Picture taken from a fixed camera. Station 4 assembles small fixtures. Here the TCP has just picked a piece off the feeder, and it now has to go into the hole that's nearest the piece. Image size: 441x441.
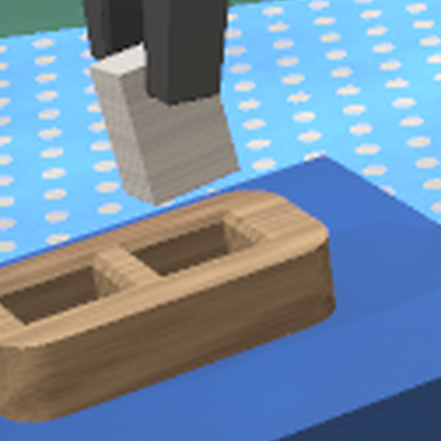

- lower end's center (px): [182, 182]
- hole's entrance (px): [193, 242]
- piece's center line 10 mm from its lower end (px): [169, 134]
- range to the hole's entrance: 59.2 cm
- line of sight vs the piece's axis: 72.5°
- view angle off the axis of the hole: 65.0°
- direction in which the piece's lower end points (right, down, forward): [0.25, 0.95, 0.17]
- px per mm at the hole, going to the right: 5.1
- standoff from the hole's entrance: 13 mm
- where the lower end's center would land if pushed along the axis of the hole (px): [190, 242]
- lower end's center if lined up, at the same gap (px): [186, 182]

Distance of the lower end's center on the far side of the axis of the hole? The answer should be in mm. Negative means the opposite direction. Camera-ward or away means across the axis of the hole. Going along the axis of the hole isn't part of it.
0

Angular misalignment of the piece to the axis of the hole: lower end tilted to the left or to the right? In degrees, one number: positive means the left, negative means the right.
-8.2

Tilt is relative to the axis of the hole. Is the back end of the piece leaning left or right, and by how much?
Left, 8.2°

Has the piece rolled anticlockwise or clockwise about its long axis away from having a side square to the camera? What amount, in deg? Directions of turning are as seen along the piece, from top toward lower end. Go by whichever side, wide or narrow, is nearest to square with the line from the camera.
21.7° anticlockwise

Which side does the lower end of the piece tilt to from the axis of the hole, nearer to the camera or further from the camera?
nearer
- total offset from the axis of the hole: 1 mm
